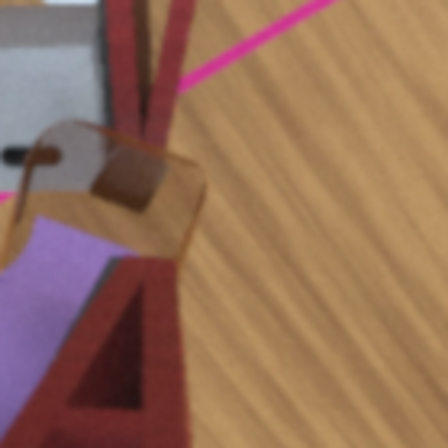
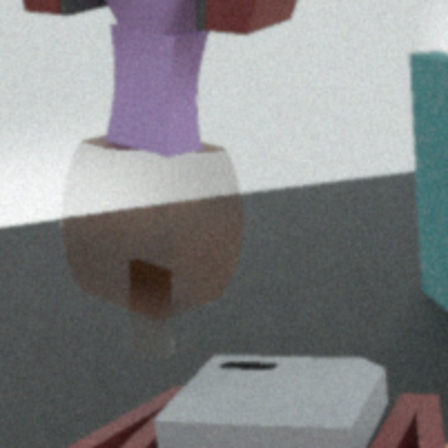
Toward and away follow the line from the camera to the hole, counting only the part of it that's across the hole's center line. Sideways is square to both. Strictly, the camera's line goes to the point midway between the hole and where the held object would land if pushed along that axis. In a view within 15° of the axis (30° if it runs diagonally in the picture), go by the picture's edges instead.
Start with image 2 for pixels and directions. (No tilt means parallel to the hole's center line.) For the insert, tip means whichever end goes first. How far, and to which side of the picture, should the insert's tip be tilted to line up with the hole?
7° to the right

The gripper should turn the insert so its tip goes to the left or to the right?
So the tip goes to the right.

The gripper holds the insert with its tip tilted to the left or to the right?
The tip is tilted to the left.

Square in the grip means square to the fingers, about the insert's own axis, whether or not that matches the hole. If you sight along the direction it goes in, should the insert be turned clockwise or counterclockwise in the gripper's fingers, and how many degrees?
Counterclockwise, 20 degrees

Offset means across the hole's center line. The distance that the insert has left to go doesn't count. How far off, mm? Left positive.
10.7 mm

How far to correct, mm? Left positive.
-10.7 mm

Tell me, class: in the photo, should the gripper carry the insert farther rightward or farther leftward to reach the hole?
It should carry it farther rightward.

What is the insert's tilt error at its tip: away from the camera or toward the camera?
The tip is off by 5° away from the camera.

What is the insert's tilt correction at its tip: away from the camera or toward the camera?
The tip needs 5° toward the camera.

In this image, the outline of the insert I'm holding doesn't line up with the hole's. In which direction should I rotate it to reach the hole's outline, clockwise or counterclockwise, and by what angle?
Counterclockwise, 20°.
